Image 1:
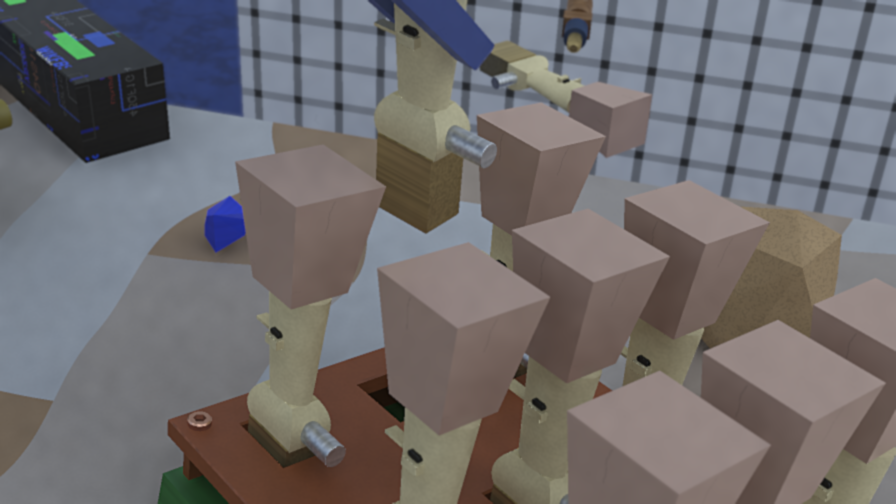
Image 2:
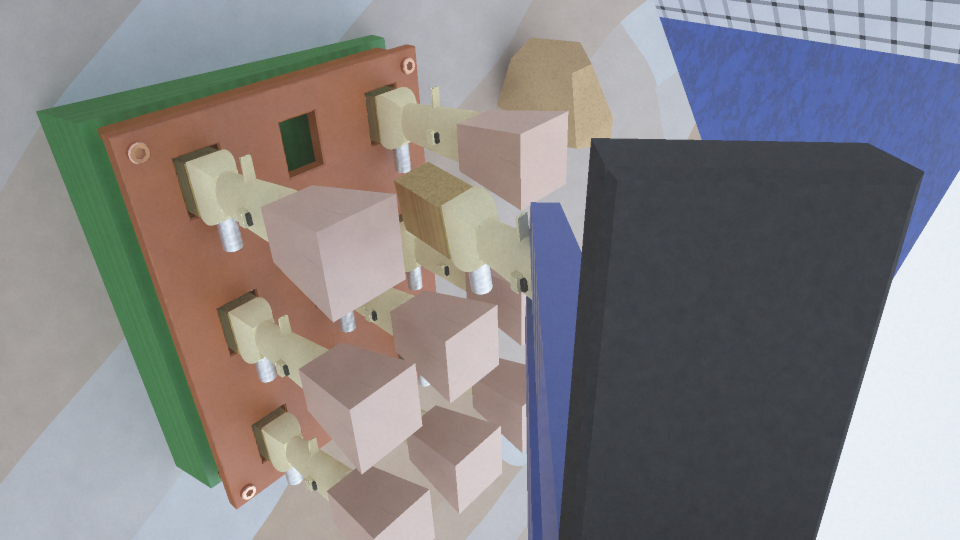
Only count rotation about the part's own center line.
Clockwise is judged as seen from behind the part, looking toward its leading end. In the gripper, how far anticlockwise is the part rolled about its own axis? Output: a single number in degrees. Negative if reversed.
+16
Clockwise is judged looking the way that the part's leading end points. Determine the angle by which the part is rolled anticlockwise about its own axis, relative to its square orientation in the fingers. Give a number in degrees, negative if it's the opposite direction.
+16
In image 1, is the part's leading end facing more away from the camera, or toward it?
Away
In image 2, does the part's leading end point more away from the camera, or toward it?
Away
